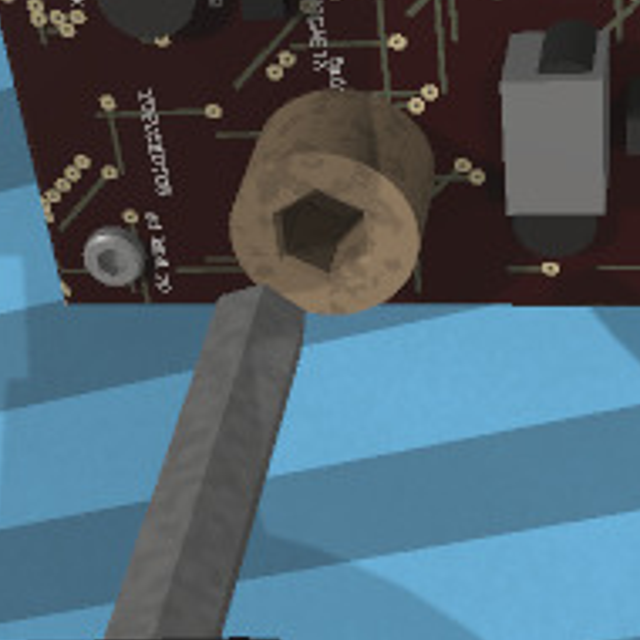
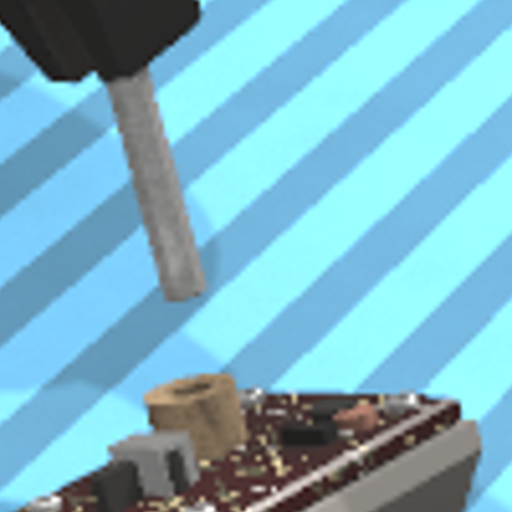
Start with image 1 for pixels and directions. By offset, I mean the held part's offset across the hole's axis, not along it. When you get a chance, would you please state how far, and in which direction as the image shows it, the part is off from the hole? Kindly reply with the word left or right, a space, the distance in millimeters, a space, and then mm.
left 2.2 mm
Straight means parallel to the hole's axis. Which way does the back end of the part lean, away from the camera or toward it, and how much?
Away from the camera, 2 degrees.
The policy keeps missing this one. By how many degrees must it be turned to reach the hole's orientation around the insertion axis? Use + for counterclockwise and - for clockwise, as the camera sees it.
12°
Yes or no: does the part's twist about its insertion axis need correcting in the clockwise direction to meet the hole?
No
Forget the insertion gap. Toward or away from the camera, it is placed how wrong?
Too much toward the camera
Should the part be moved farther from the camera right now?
Yes
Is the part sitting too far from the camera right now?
No
